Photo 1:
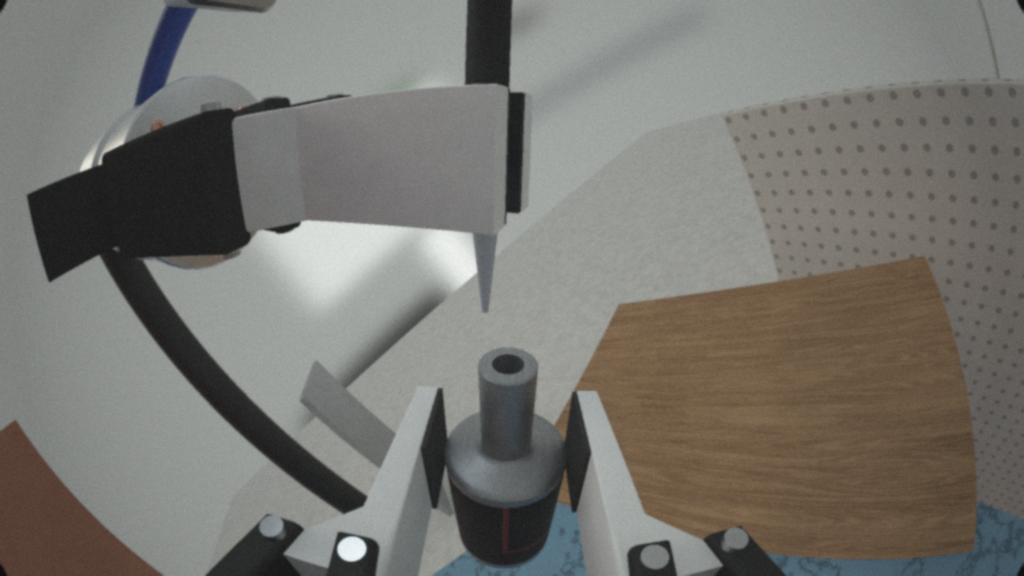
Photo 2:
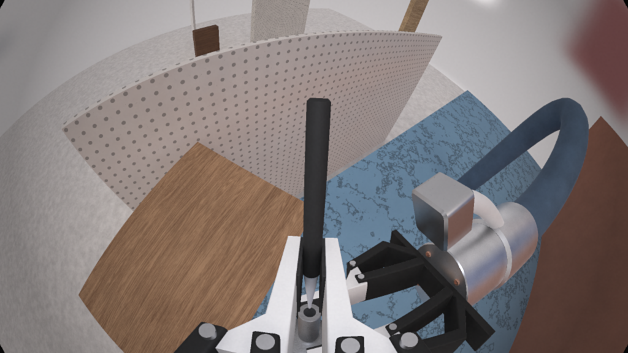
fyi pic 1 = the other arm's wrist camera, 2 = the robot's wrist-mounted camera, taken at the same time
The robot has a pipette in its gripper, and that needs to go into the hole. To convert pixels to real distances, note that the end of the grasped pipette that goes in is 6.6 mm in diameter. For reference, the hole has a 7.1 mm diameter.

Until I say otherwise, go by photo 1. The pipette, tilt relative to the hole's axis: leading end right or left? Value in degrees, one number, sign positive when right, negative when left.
0
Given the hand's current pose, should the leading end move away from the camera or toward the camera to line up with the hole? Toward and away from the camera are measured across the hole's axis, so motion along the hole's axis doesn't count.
Toward
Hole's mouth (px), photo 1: (508, 364)
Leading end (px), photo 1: (485, 311)
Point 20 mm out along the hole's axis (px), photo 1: (510, 280)
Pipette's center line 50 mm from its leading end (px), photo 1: (488, 46)
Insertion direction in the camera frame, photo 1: [-0.03, 0.89, 0.45]
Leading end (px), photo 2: (309, 307)
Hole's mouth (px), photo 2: (309, 312)
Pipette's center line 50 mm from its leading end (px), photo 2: (313, 228)
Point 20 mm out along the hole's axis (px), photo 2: (311, 290)
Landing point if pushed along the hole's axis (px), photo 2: (308, 319)
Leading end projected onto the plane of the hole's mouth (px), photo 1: (486, 358)
